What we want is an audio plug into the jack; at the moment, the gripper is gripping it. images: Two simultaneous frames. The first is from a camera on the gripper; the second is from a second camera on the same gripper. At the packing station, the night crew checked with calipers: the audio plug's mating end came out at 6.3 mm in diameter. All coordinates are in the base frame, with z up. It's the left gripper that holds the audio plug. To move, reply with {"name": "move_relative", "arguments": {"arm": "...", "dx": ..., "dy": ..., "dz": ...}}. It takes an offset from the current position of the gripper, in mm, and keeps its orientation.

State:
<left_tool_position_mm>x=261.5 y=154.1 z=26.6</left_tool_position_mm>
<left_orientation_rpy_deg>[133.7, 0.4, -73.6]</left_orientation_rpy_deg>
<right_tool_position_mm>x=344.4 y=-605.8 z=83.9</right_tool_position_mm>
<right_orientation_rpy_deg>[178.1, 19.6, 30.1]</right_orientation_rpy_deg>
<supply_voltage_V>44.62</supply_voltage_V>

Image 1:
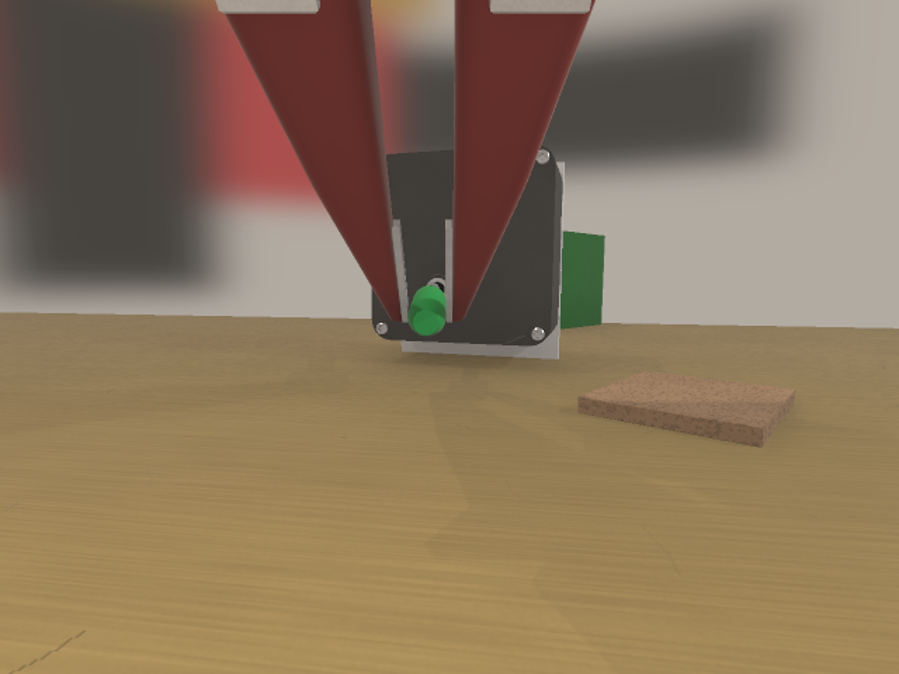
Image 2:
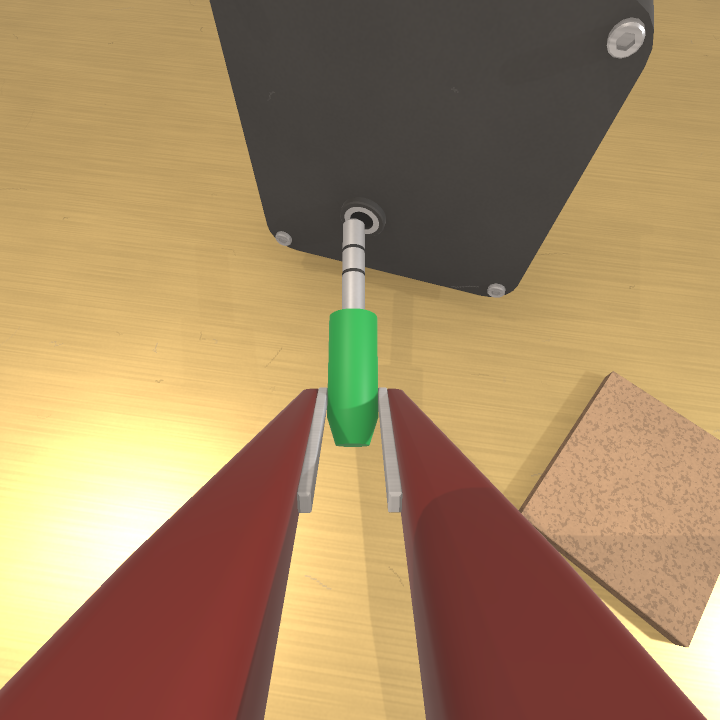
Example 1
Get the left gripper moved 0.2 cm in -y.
{"name": "move_relative", "arguments": {"arm": "left", "dx": 0.0, "dy": -2.0, "dz": 0.0}}
